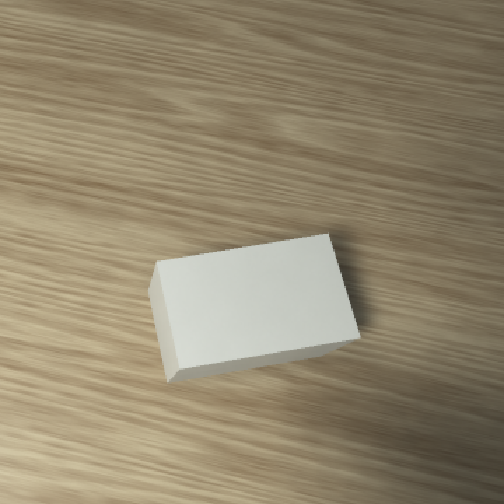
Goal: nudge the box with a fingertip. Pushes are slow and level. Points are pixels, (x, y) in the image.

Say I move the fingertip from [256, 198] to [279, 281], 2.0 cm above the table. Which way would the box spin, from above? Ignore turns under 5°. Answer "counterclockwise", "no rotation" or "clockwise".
clockwise
